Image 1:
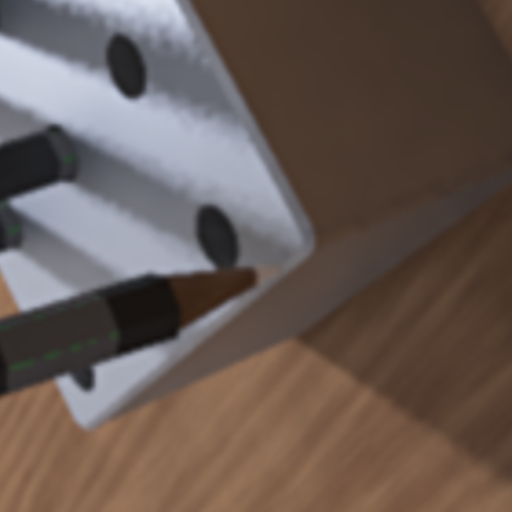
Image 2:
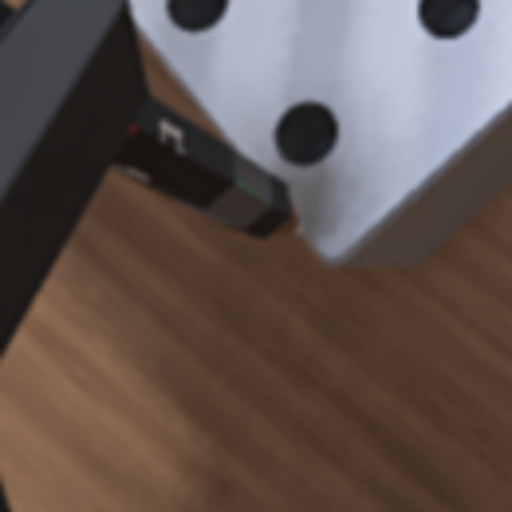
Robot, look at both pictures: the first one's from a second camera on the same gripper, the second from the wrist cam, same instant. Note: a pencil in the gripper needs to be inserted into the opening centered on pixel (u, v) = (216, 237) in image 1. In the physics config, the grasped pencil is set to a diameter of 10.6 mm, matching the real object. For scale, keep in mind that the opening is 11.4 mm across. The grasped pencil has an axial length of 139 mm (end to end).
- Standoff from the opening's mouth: 0.2 mm
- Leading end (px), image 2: (299, 228)
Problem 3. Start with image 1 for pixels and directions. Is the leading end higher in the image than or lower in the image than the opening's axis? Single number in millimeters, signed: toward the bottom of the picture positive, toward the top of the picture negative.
+8.1
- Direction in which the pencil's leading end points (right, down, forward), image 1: [0.85, -0.26, 0.46]
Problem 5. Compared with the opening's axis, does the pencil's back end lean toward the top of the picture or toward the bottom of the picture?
Up
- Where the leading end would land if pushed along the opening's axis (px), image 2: (299, 228)
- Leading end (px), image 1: (281, 267)
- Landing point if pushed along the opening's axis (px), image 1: (282, 267)
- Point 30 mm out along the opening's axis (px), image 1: (58, 298)
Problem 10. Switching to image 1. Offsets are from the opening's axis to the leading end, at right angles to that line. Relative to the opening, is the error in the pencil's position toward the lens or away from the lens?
Toward the lens
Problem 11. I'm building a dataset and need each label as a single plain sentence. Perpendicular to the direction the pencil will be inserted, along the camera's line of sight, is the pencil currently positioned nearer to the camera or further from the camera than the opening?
It is positioned nearer to the camera.
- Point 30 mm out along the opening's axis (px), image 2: (247, 117)
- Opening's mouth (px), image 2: (306, 133)
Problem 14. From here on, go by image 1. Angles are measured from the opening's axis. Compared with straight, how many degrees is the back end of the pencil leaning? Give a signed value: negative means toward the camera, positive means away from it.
+7°
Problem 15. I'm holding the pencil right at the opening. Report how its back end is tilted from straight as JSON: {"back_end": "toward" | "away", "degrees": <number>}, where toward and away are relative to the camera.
{"back_end": "away", "degrees": 7}
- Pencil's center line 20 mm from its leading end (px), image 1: (165, 304)
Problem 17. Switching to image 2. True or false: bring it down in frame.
False
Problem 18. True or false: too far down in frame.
True
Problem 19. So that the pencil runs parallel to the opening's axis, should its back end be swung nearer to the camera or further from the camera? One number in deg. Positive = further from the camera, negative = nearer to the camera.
-1
